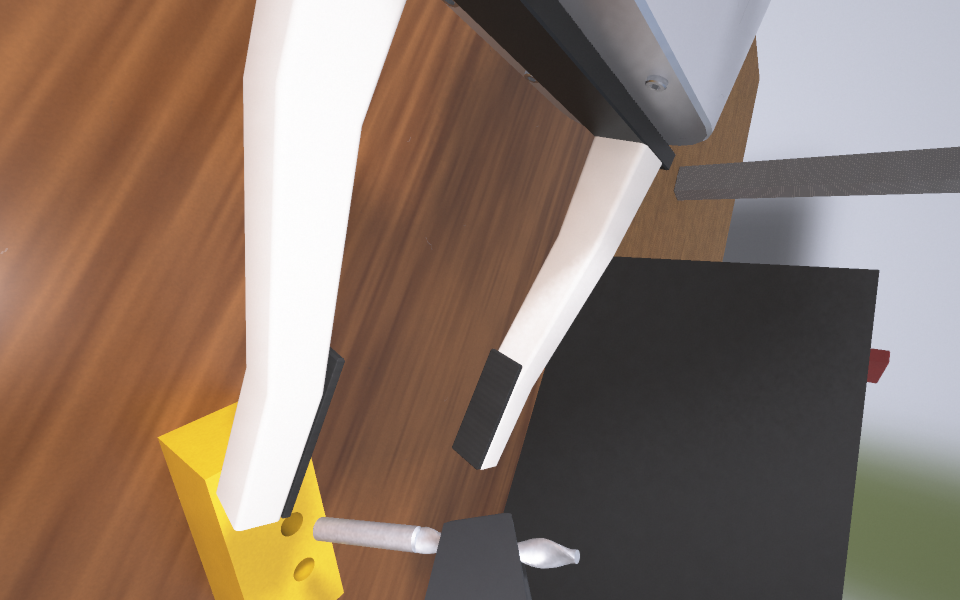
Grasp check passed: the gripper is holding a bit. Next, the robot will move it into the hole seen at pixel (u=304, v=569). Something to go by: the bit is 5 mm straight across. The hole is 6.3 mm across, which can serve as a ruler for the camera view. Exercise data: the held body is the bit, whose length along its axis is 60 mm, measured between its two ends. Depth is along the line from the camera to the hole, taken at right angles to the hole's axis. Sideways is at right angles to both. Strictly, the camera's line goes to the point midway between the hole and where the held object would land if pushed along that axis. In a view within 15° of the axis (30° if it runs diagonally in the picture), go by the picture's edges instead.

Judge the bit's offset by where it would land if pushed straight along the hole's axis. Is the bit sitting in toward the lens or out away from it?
in
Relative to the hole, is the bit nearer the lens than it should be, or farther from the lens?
Nearer
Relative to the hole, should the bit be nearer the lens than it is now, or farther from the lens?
Farther
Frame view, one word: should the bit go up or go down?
down
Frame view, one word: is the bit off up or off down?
up
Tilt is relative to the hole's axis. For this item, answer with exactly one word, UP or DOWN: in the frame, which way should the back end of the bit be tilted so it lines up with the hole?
DOWN
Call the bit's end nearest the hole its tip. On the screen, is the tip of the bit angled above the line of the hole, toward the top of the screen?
No
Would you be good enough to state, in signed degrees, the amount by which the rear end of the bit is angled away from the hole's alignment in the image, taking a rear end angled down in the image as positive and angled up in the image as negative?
-20°
